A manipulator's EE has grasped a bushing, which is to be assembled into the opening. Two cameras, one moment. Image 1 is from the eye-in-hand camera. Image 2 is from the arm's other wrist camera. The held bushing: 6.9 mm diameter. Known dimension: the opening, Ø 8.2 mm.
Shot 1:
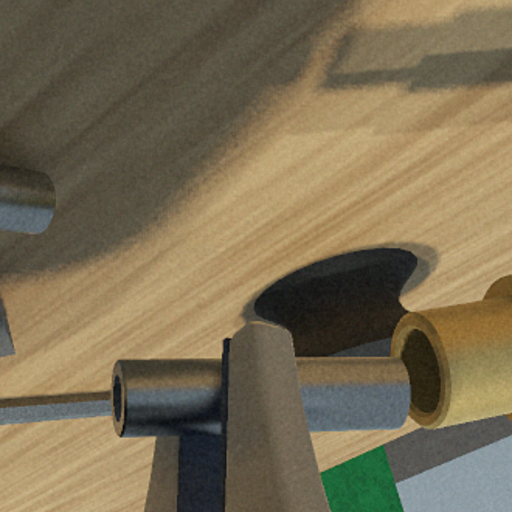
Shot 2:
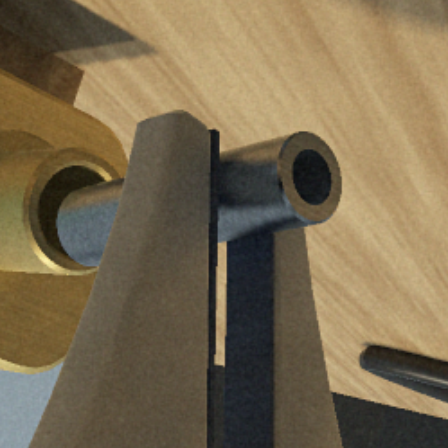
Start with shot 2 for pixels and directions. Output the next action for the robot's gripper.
Tilt the bushing's tail end 8 degrees down in the image and 4 degrees towards the camera, pivoting on its tip. Move the bushing 1.4 mm up in the image and 0.9 mm away from the camera. Then guide it straight in.
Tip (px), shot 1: [395, 393]
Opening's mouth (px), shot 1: [416, 371]
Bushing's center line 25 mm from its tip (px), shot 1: [134, 398]
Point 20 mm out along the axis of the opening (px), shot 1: [220, 408]
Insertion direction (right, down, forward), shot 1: [0.92, -0.17, 0.34]
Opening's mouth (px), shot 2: [80, 211]
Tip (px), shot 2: [89, 226]
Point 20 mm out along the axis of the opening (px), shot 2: [225, 211]
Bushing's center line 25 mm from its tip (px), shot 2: [297, 180]
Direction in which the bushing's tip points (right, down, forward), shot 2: [-0.71, 0.15, 0.69]
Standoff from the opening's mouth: 2.7 mm
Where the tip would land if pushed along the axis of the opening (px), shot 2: [72, 226]
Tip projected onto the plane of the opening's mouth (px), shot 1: [420, 388]
